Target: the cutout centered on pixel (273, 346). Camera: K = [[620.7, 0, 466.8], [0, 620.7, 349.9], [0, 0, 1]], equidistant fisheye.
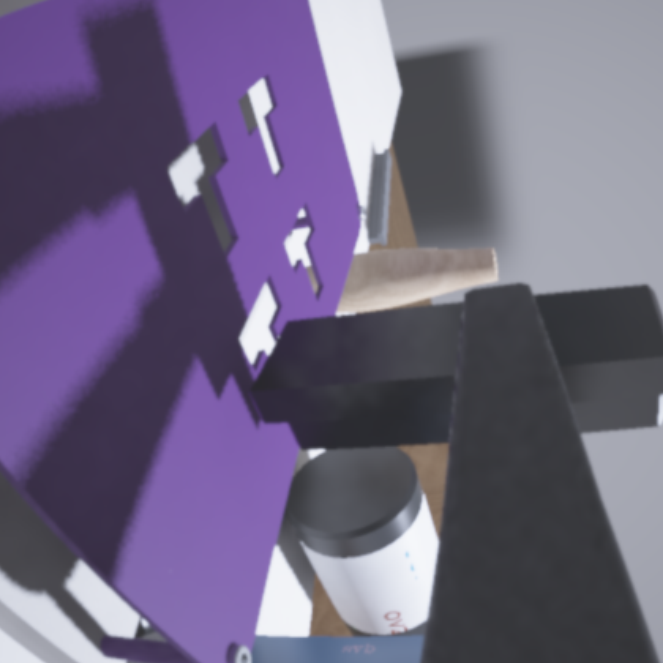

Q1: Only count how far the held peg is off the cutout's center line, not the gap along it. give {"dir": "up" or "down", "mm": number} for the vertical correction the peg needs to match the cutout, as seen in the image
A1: {"dir": "up", "mm": 12}
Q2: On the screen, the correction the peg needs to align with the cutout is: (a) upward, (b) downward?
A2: (a) upward
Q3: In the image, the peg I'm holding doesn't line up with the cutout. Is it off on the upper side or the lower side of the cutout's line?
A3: lower
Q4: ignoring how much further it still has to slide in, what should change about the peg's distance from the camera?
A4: make it farther
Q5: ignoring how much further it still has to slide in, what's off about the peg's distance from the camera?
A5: it's too close
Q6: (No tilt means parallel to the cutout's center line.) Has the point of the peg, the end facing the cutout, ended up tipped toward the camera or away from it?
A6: Away from it
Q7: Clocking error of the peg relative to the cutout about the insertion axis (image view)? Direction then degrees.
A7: CW 4 deg
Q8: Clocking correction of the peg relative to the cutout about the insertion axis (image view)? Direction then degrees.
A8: CCW 4 deg
